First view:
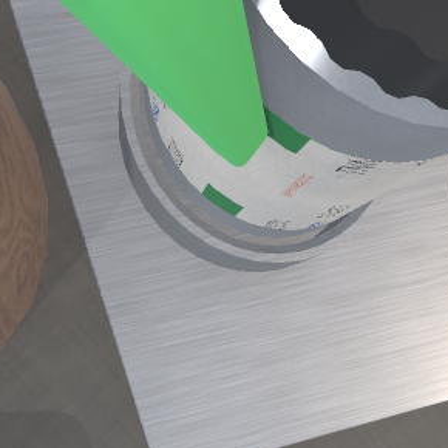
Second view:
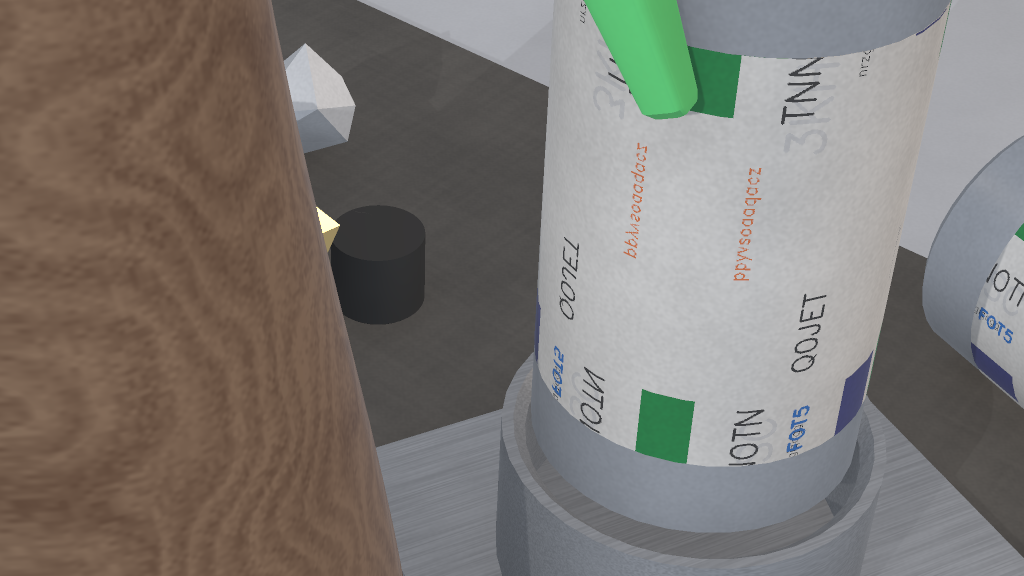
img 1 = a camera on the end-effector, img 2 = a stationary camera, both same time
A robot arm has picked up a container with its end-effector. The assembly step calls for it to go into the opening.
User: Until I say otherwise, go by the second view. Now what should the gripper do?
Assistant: It's lined up and straight, so push it straight in.
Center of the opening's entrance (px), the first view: [268, 113]
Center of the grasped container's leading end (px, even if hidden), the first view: [267, 111]
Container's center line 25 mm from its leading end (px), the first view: [291, 77]
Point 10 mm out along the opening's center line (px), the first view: [277, 100]
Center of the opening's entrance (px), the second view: [693, 426]
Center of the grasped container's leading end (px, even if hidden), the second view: [691, 424]
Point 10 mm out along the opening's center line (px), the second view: [699, 379]
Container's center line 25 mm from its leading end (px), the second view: [707, 303]
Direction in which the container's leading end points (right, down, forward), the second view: [-0.04, 0.79, 0.61]
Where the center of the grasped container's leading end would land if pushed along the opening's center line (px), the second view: [691, 425]
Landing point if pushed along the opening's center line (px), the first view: [267, 112]
